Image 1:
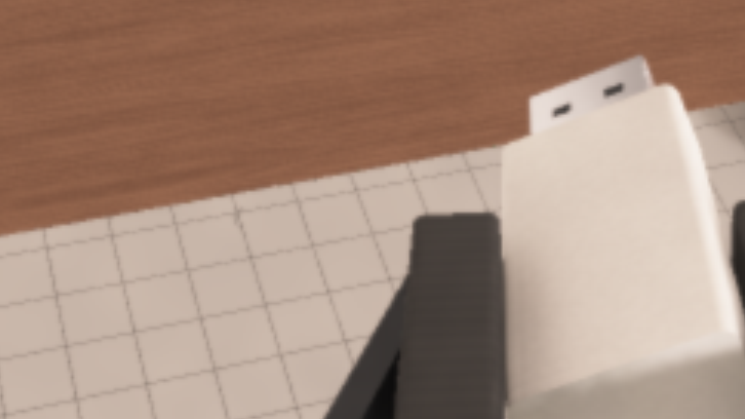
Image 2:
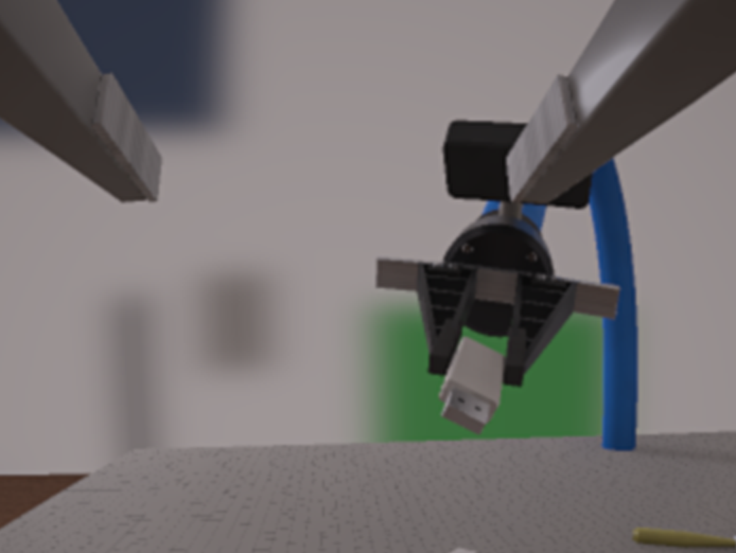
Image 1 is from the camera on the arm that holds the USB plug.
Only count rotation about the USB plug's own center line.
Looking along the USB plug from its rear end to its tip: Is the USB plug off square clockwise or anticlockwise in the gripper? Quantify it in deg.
Anticlockwise, 20.2°
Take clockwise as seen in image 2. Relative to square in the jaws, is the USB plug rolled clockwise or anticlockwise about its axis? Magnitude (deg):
Clockwise, 20.2°
